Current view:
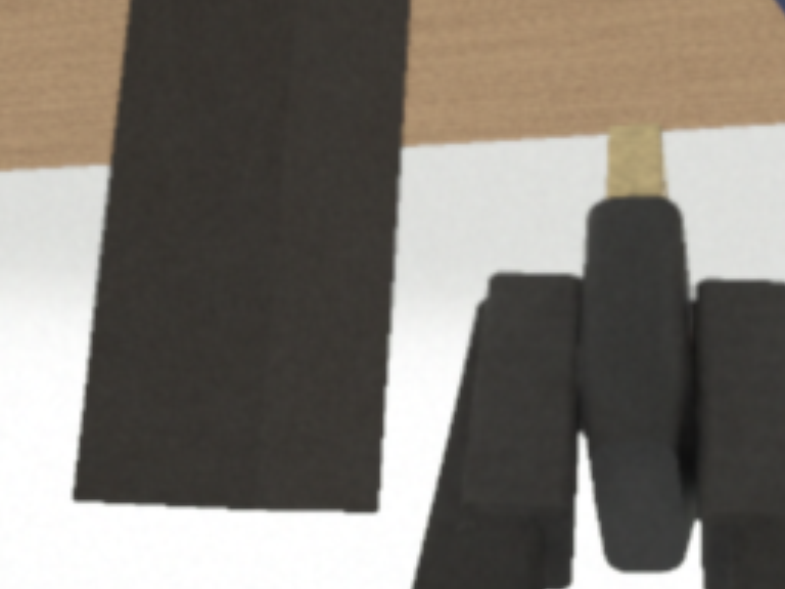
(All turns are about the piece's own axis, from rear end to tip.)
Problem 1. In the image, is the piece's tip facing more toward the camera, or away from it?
Away
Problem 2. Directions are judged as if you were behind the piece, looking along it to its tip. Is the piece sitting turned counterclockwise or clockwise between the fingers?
Counterclockwise
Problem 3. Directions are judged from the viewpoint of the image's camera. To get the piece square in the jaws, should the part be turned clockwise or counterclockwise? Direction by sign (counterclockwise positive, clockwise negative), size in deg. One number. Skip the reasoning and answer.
-6
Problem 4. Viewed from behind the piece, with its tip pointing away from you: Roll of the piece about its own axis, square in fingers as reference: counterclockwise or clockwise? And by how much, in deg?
Counterclockwise, 6 deg
